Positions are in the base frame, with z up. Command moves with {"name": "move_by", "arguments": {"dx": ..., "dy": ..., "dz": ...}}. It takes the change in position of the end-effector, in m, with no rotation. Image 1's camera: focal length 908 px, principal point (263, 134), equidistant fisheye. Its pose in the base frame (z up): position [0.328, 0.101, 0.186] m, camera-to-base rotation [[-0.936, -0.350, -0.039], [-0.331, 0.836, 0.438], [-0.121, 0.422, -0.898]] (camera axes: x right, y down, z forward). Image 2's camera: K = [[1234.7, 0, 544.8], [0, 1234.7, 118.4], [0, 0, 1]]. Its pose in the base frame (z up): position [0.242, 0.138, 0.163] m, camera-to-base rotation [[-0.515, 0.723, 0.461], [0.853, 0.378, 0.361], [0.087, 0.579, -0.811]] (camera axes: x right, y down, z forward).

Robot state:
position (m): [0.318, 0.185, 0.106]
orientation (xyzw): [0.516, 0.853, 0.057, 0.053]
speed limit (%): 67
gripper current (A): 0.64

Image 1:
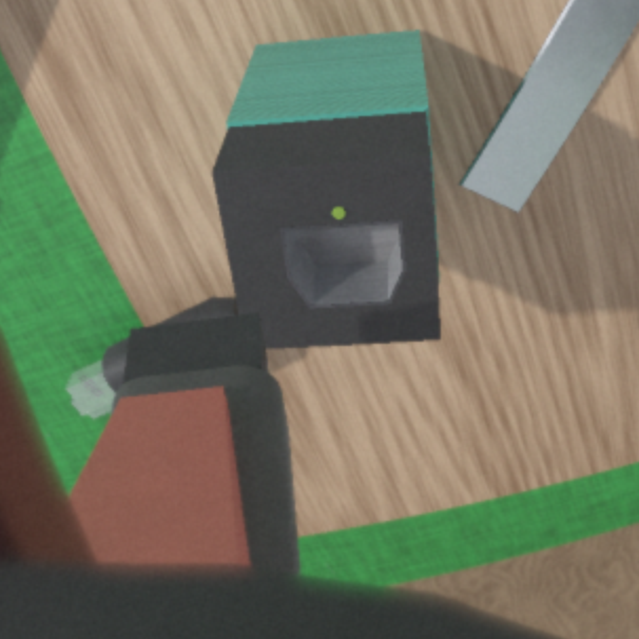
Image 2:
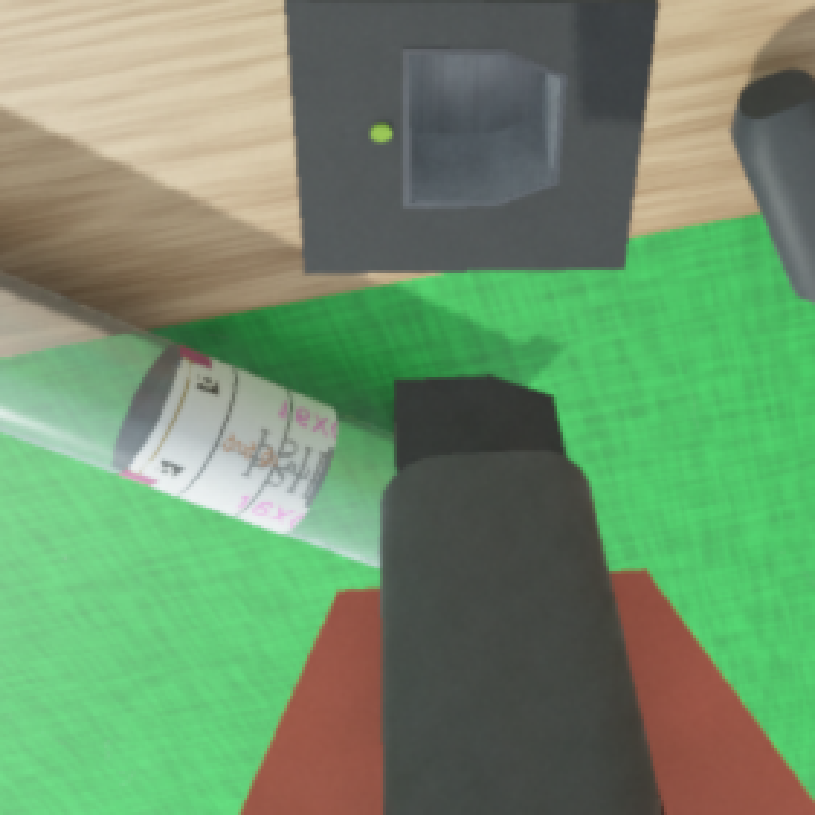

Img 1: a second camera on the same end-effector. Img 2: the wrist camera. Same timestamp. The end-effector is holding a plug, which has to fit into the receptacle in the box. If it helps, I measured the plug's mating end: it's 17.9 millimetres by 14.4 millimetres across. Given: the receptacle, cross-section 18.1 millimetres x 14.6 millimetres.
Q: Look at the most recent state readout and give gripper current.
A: 0.64 A
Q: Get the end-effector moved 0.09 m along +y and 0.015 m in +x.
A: {"name": "move_by", "arguments": {"dx": 0.015, "dy": 0.090, "dz": 0.000}}
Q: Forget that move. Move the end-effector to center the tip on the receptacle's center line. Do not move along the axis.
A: {"name": "move_by", "arguments": {"dx": -0.017, "dy": -0.007, "dz": 0.000}}
